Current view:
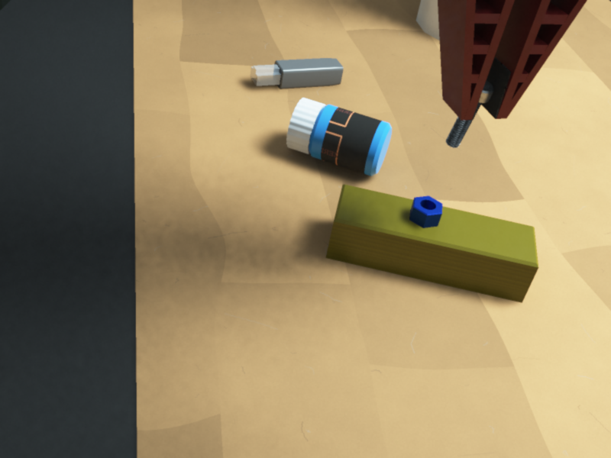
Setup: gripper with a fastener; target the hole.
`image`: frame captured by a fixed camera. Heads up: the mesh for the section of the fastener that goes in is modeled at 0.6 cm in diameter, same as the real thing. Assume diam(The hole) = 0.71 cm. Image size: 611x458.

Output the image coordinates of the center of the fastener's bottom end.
[452, 143]
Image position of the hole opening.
[428, 204]
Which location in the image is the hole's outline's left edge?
[420, 202]
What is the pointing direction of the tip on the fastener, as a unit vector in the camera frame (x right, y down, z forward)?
[-0.26, 0.68, 0.69]
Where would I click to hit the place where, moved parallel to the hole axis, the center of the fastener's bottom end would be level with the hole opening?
[431, 208]
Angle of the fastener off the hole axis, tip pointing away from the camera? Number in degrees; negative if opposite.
+3
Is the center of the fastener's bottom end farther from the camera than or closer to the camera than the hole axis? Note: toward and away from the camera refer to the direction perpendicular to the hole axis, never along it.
closer
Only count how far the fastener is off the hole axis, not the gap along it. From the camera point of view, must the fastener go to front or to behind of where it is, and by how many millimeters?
To behind, 1.7 mm
